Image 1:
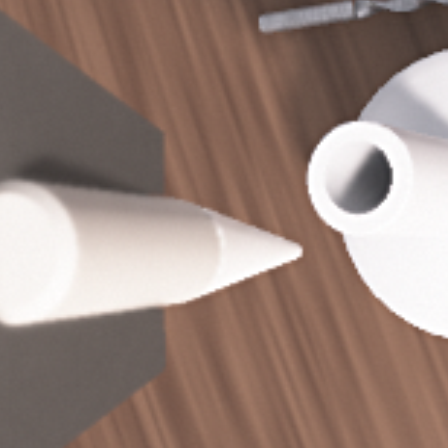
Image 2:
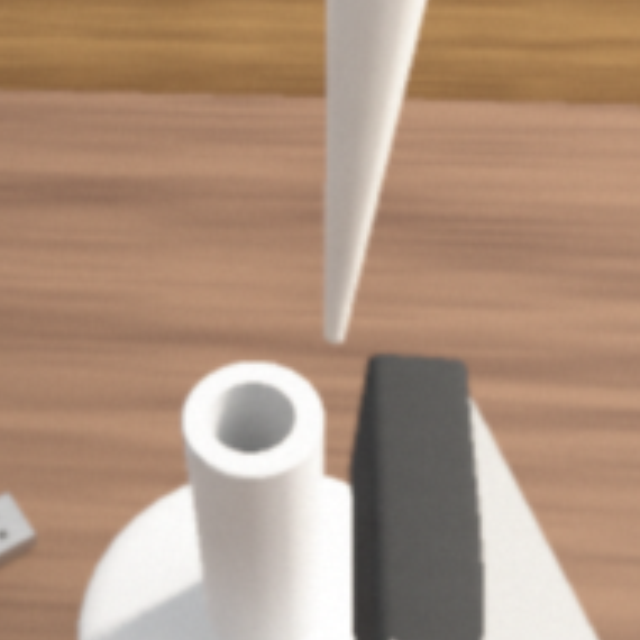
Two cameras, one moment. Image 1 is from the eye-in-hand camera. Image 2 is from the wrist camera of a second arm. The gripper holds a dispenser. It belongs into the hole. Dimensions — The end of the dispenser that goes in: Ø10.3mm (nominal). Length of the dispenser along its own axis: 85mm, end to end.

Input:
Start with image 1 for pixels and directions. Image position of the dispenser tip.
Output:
[294, 250]
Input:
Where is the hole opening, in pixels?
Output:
[358, 177]
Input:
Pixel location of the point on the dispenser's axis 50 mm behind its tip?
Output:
[171, 251]
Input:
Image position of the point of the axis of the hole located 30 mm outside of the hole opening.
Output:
[268, 166]
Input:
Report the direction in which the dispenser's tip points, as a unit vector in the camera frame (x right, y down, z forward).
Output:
[0.10, -0.02, 0.99]
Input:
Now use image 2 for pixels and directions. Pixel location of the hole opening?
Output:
[251, 416]
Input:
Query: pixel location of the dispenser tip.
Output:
[333, 337]
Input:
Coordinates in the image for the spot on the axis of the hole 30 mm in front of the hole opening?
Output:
[241, 261]
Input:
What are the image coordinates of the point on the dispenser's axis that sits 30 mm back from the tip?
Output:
[361, 110]
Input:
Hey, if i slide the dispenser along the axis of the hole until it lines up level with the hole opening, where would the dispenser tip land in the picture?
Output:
[332, 447]
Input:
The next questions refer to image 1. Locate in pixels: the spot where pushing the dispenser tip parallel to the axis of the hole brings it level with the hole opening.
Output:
[358, 250]
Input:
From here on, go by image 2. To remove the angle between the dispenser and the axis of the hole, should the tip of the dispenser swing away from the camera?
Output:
Yes
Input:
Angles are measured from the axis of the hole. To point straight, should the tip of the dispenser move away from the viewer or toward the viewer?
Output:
away
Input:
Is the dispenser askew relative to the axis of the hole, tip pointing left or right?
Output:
Left
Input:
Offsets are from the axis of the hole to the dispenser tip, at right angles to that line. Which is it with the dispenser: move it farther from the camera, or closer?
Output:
Move it farther from the camera, 5 mm.
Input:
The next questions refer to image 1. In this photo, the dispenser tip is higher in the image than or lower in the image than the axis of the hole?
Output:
Lower
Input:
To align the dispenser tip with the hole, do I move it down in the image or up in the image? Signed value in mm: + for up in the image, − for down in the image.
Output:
11
